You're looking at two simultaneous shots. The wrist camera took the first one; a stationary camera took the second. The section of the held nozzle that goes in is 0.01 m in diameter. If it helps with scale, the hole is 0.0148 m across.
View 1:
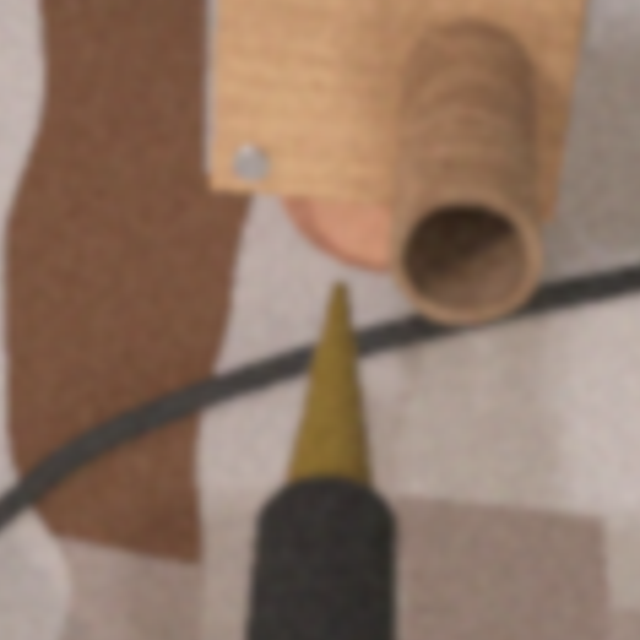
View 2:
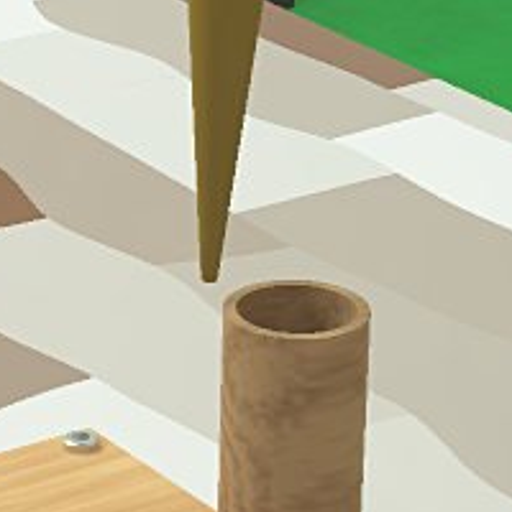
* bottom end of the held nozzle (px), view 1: (340, 288)
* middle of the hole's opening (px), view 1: (465, 258)
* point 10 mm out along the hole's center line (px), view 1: (464, 305)
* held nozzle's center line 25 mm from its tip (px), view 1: (333, 421)
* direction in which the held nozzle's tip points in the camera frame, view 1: [-0.05, -0.62, 0.79]
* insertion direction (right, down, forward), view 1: [-0.01, -0.61, 0.79]
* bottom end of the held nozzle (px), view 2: (209, 279)
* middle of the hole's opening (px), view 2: (296, 308)
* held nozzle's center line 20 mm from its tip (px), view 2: (218, 121)
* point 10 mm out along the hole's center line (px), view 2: (299, 233)
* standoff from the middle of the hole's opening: 7 mm
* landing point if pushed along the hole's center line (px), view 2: (207, 336)
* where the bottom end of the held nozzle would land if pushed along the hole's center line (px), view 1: (344, 253)
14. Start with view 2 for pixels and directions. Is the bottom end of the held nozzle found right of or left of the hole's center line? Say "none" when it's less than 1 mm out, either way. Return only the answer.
left
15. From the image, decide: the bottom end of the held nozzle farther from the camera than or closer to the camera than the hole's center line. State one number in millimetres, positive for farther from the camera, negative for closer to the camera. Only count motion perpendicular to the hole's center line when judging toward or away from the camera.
-9
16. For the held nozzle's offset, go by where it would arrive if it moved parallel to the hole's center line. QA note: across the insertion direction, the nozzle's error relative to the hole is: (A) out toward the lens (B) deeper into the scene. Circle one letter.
A
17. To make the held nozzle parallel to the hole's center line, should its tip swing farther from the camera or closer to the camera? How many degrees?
1 deg farther
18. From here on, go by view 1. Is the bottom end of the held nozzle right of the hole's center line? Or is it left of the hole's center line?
left
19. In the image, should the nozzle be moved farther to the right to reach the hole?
Yes
